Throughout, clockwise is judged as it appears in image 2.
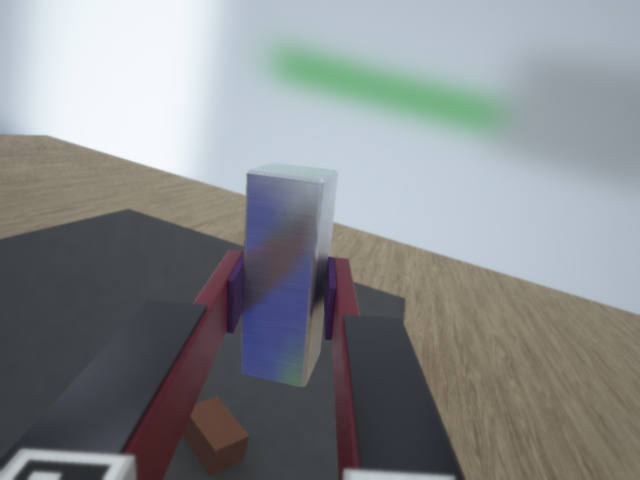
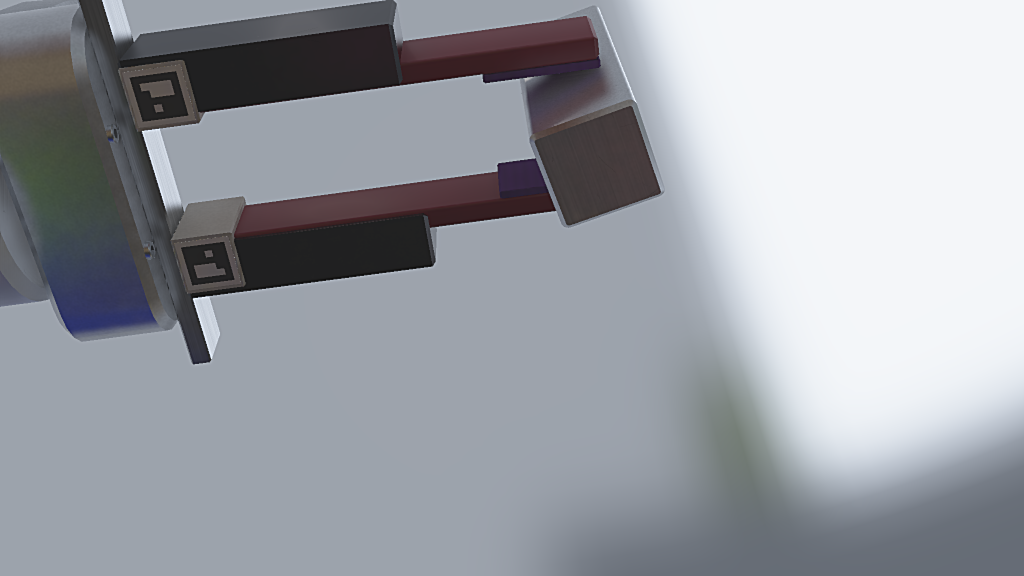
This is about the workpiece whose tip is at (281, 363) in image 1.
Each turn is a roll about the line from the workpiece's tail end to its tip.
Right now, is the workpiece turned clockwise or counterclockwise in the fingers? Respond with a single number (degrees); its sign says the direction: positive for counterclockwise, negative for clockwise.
+13

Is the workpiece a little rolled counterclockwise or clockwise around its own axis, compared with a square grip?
Counterclockwise
